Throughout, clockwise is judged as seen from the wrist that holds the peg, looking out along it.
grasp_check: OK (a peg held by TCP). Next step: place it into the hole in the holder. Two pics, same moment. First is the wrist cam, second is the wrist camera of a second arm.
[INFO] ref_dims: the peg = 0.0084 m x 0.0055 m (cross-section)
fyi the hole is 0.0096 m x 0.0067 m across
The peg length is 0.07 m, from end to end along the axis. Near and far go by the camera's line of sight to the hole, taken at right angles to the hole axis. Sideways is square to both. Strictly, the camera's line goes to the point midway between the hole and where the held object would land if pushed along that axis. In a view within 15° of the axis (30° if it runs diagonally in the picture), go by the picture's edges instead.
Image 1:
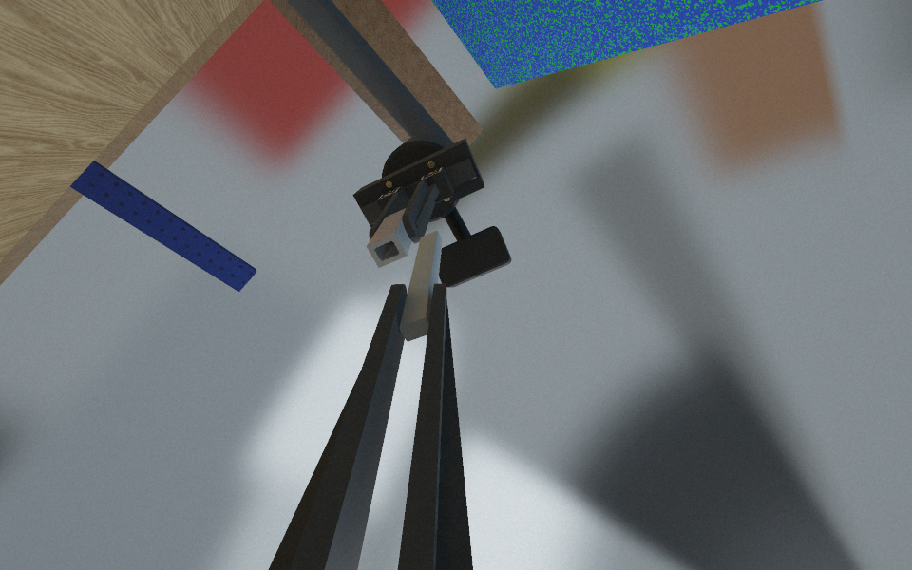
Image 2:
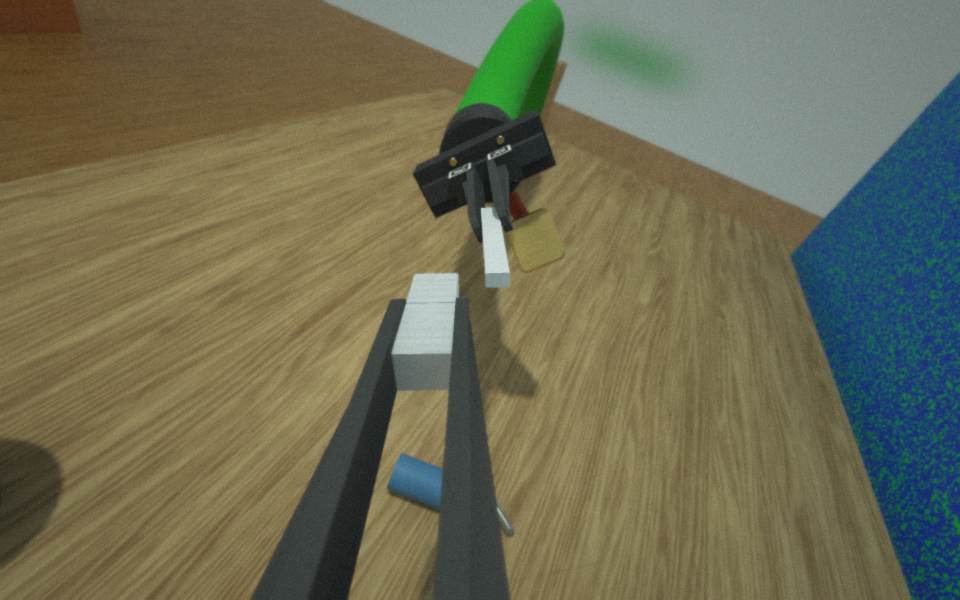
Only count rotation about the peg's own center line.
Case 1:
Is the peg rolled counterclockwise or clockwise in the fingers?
counterclockwise

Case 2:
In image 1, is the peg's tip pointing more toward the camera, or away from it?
away

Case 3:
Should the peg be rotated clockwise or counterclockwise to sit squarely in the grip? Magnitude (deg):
22° clockwise
